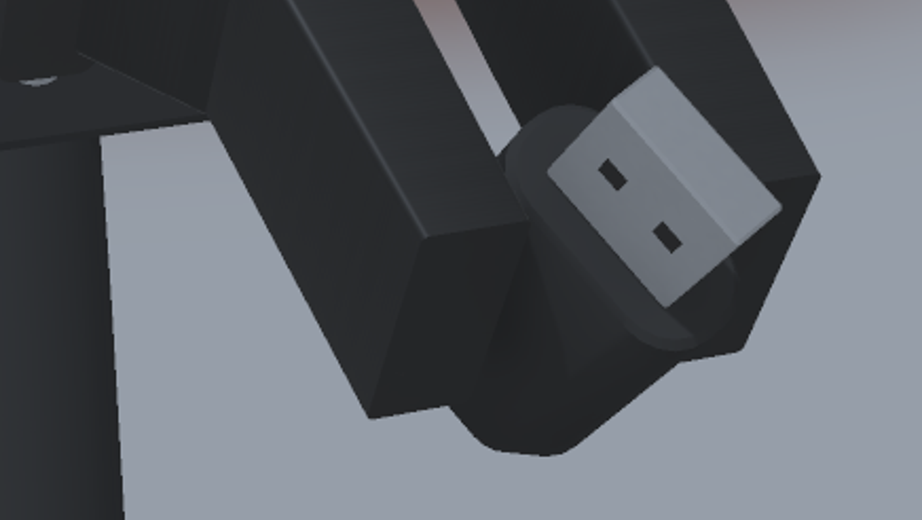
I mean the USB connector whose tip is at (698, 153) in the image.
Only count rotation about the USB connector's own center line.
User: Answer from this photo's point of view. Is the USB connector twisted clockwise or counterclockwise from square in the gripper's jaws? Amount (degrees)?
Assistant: 27 degrees counterclockwise

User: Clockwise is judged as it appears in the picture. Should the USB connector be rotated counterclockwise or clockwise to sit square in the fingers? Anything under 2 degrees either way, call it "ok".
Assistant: clockwise

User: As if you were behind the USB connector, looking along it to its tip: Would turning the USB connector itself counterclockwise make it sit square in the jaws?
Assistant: yes

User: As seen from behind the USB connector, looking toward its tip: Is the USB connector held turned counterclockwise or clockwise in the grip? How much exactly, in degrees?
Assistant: 27 degrees clockwise
